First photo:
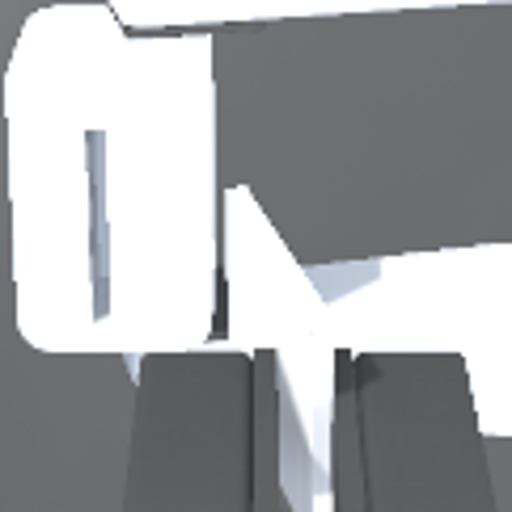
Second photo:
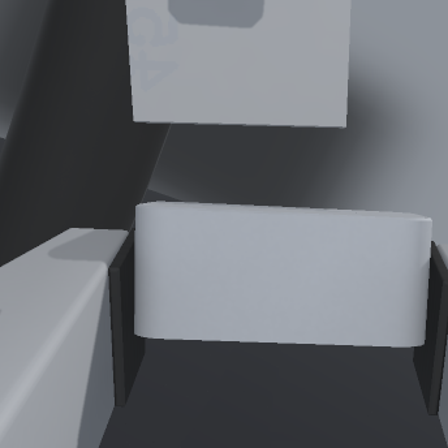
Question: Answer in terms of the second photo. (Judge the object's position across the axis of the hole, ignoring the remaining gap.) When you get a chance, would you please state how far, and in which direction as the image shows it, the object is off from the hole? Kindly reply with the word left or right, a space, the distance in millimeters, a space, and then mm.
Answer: left 3.3 mm
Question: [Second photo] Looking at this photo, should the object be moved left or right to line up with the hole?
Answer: It should be moved right.
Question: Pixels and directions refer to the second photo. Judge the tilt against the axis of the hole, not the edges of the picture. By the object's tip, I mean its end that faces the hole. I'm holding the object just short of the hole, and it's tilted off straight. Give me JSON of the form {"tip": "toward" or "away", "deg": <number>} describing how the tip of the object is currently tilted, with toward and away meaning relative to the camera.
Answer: {"tip": "away", "deg": 15.2}
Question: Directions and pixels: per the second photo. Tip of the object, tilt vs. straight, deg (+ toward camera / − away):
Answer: -15.2°
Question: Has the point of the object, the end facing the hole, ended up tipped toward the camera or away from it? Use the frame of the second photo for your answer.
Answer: Away from it
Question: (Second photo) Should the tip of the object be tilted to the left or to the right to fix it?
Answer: The tip should be tilted to the left.
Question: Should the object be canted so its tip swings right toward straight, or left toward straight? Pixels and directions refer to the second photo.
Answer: Left
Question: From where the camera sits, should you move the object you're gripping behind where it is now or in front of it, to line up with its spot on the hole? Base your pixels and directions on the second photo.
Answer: Behind
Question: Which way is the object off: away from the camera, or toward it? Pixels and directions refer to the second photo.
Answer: toward
